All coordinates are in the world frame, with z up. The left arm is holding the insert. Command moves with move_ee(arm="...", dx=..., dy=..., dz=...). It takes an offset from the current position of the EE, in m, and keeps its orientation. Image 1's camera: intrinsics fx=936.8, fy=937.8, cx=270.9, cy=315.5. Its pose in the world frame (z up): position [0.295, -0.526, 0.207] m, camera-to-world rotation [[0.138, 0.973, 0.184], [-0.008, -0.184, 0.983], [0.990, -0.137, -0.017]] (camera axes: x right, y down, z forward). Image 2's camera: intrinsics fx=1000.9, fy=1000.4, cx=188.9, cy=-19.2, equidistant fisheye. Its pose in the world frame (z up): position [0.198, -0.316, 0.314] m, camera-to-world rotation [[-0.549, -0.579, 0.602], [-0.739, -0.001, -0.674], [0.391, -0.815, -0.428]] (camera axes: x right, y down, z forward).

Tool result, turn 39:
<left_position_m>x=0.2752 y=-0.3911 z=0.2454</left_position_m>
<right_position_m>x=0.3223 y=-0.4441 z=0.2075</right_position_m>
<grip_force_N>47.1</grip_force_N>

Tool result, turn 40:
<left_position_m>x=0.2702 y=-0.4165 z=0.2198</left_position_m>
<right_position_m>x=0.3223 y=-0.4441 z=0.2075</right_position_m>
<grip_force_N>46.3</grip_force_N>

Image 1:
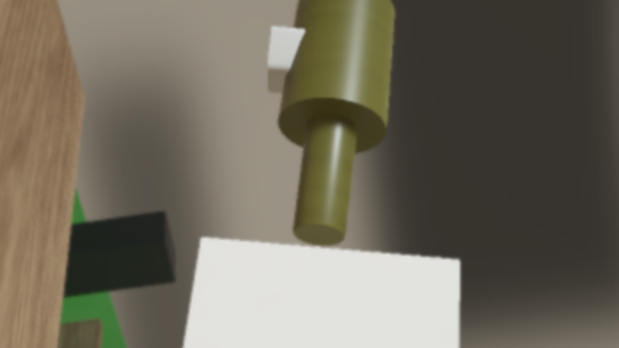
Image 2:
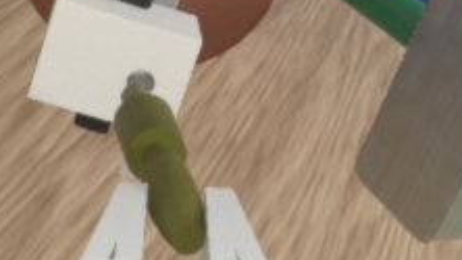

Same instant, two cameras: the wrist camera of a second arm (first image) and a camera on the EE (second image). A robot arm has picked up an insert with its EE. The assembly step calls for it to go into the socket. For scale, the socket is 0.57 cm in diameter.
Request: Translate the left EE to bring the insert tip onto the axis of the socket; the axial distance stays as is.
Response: move_ee(arm="left", dx=-0.0008, dy=-0.0011, dz=0.0002)
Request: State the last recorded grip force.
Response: 46.3 N
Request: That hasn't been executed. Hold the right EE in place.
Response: move_ee(arm="right", dx=0.0000, dy=0.0000, dz=0.0000)
